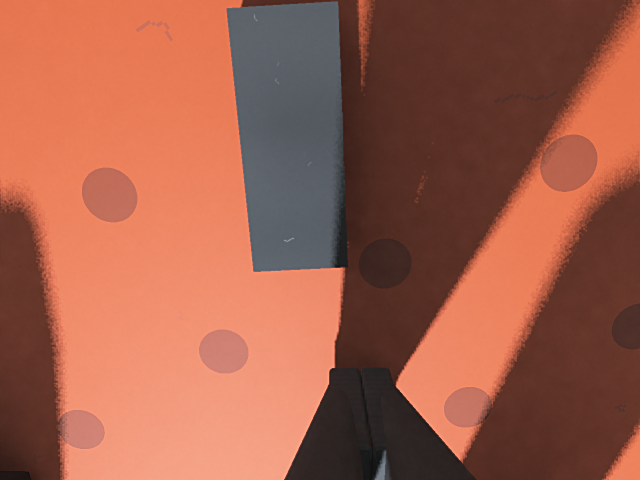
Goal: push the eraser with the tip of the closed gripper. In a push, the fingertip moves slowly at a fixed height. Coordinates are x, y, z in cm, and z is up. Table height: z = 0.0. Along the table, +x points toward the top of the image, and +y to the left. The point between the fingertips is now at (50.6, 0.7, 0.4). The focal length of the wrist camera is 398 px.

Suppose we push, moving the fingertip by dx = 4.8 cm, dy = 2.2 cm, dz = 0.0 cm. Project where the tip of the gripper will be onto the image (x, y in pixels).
(270, 226)

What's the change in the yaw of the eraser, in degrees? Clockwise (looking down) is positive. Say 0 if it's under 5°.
7

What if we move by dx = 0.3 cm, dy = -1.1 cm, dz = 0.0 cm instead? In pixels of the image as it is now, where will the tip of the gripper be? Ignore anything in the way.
(398, 389)
